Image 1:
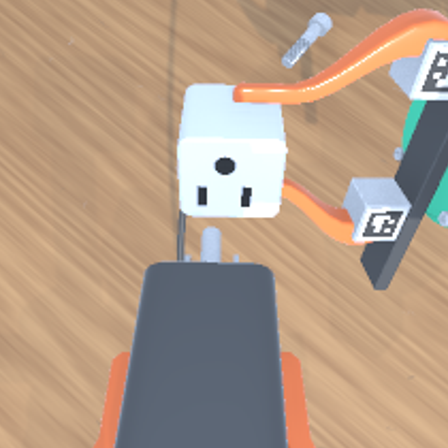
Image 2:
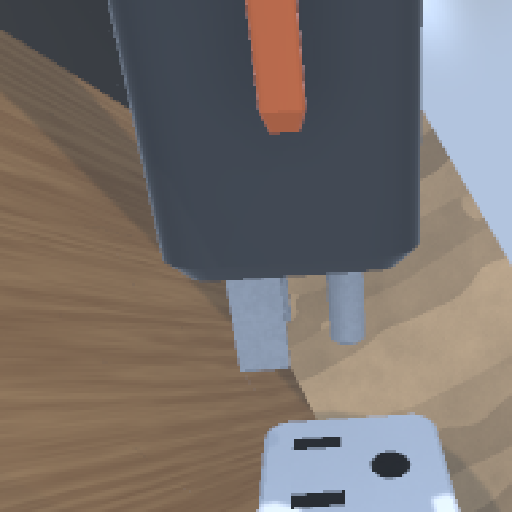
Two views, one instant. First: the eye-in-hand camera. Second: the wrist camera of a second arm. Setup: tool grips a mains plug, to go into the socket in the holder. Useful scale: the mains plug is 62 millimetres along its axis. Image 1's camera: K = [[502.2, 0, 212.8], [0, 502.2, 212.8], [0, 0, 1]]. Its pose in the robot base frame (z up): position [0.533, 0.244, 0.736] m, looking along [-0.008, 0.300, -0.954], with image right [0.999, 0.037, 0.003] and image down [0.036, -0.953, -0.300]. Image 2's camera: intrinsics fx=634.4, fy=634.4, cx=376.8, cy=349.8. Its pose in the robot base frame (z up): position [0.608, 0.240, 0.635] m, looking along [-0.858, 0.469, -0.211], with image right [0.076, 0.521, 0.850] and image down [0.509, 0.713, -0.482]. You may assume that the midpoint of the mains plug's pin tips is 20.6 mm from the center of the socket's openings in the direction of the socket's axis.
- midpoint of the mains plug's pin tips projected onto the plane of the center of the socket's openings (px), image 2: [315, 457]
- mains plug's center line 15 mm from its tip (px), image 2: [295, 238]
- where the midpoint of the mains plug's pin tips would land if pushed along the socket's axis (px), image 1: [214, 197]

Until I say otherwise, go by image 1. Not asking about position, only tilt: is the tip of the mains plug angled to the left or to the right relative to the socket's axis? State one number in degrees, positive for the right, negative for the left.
0
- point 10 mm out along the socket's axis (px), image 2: [349, 413]
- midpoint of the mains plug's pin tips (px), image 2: [305, 341]
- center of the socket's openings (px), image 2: [351, 467]

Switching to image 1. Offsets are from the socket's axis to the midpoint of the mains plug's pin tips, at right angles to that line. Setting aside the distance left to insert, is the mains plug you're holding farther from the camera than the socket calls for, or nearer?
Farther
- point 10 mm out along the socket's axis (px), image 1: [224, 206]
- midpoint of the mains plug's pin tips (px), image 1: [212, 248]
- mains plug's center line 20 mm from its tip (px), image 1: [209, 311]
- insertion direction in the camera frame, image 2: [0.01, 0.86, 0.51]
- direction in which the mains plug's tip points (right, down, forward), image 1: [0.03, -0.67, 0.74]
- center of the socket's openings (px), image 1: [224, 183]

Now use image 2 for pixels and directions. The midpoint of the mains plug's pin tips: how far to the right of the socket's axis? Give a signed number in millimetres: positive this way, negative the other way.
-5.5

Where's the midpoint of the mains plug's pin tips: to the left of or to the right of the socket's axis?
left
